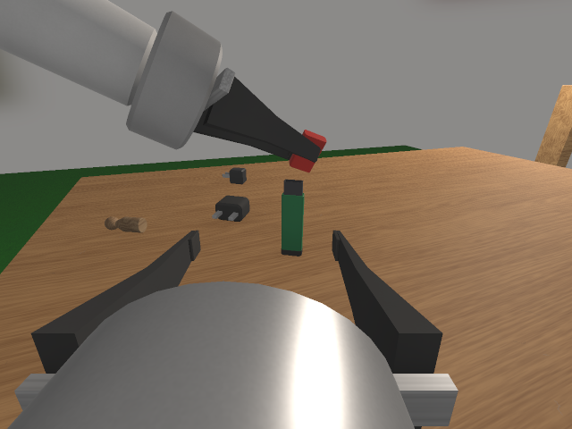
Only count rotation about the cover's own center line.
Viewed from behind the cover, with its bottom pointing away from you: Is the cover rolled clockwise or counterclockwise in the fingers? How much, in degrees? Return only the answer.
16.9° clockwise

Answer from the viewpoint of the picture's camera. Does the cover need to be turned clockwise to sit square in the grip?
no

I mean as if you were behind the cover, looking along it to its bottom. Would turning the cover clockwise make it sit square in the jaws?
no
